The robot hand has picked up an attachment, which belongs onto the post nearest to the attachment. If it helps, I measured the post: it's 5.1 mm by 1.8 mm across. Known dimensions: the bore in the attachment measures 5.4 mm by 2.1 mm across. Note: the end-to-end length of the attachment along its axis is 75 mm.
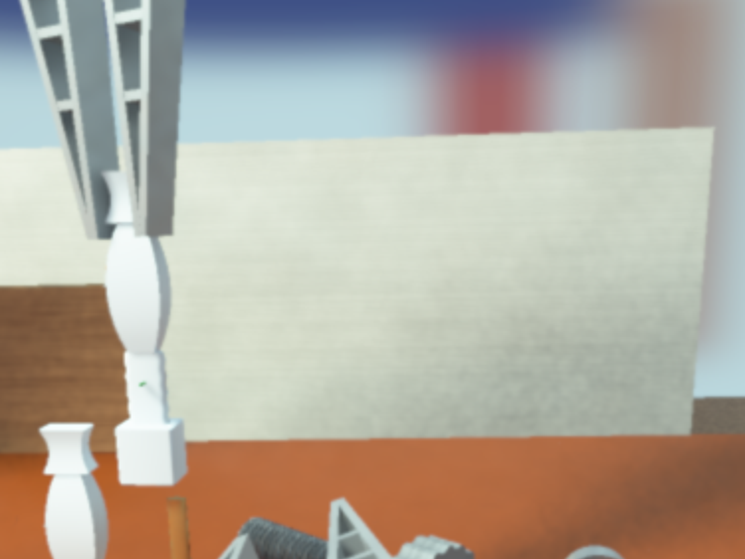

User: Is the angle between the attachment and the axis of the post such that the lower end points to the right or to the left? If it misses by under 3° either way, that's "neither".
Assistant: neither
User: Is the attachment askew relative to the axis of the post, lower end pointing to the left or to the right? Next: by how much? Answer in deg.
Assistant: 0°
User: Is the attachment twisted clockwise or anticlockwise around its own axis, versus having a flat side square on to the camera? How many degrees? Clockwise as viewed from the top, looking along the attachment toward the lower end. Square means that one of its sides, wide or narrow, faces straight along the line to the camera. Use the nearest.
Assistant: Clockwise, 21°
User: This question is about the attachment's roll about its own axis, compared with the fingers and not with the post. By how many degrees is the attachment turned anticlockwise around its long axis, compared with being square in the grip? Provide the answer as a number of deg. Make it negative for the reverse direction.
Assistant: 17
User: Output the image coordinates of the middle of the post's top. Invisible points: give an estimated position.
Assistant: (176, 498)
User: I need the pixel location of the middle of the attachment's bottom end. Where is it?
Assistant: (154, 478)
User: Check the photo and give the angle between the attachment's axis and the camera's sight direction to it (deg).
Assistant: 73°
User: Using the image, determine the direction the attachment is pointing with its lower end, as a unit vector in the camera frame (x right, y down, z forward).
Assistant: [0.02, 0.98, 0.22]
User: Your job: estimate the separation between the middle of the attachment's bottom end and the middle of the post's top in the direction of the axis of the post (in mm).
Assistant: 5.7 mm
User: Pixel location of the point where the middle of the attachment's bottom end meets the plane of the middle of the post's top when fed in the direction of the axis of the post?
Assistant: (156, 499)
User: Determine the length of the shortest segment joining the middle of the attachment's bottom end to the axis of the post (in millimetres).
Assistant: 5.0 mm
